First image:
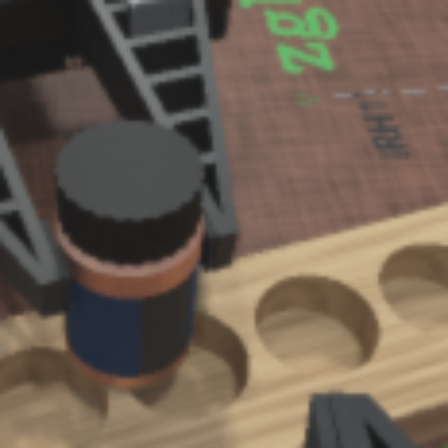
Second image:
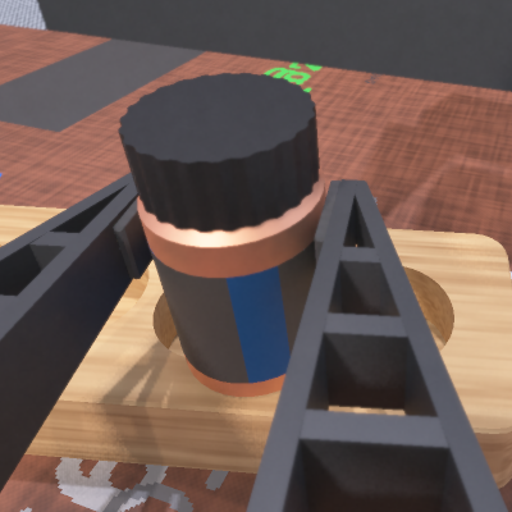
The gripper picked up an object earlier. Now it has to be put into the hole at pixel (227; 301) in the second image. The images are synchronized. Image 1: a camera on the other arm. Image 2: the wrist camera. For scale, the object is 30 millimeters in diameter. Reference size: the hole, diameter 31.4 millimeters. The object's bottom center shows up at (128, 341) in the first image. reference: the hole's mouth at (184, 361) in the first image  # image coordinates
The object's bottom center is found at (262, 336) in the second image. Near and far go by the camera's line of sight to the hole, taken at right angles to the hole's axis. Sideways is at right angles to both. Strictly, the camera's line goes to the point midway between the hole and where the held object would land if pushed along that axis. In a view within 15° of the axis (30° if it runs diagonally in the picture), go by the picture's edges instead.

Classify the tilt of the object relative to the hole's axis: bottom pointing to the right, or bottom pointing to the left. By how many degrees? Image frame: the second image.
0.6 deg right
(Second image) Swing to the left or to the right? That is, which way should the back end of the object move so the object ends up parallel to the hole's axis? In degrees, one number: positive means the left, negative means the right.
-0.6
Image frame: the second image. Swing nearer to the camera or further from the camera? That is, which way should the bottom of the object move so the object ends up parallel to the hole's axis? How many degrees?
2.2 deg nearer
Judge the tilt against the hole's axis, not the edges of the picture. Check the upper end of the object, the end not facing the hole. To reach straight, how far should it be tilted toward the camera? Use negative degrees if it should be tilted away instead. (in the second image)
-2.2°
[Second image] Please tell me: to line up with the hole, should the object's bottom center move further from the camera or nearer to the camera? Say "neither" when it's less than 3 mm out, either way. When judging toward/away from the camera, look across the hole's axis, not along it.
Further
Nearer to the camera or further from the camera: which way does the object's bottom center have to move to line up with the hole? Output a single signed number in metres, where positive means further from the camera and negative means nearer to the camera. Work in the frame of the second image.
0.013
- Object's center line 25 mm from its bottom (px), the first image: (129, 269)
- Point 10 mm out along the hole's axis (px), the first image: (187, 336)
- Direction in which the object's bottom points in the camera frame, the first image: [-0.03, 0.60, 0.80]
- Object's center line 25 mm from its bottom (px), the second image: (246, 248)
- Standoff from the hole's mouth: 0.001 m
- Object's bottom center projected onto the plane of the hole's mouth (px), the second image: (262, 338)
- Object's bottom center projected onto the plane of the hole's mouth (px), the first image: (128, 342)
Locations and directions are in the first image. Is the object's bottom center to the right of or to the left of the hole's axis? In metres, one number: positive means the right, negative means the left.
-0.014
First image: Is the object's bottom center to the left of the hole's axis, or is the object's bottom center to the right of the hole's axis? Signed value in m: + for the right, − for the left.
-0.014
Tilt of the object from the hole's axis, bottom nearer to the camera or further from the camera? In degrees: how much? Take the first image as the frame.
1.9 deg nearer
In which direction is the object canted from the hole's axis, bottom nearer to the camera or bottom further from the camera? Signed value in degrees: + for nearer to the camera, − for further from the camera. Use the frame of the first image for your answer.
1.9
